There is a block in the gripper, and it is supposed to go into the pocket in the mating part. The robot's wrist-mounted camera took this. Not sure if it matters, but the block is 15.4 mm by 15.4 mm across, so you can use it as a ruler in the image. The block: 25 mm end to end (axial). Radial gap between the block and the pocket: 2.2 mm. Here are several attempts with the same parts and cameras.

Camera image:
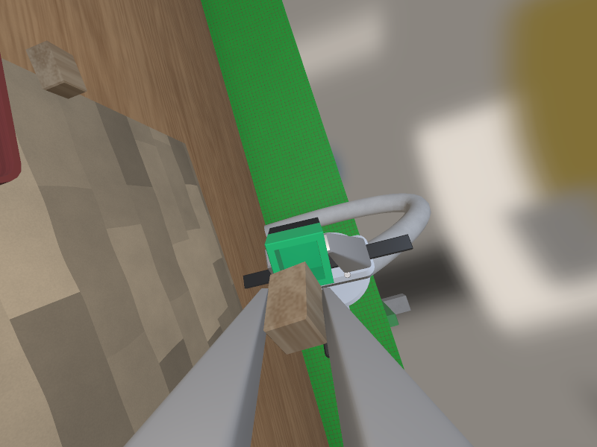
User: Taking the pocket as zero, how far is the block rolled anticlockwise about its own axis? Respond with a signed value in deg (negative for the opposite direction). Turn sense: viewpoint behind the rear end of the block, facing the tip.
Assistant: +14
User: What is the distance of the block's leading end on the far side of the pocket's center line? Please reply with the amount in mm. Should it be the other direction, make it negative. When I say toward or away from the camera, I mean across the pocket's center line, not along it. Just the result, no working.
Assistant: 0
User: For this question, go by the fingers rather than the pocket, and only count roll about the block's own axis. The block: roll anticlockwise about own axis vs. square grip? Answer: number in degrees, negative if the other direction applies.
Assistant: +27
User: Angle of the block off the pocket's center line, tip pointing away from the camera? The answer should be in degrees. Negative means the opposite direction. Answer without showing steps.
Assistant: -14
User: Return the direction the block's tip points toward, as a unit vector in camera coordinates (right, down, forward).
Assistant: [0.01, -0.52, 0.85]

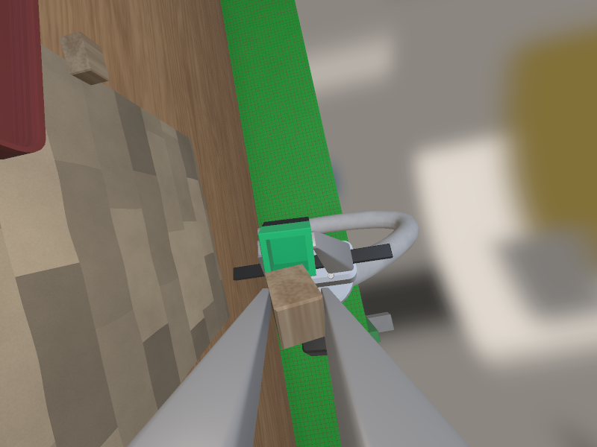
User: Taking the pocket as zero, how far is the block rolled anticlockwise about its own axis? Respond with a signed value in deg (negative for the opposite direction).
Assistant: +1
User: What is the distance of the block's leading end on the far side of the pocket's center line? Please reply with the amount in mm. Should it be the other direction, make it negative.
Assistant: +2
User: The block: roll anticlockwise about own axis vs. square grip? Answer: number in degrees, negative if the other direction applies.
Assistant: +8
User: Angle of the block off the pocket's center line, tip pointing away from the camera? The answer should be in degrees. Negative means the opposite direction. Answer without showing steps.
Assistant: +2
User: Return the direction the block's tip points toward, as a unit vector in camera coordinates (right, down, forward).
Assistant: [-0.24, -0.25, 0.94]
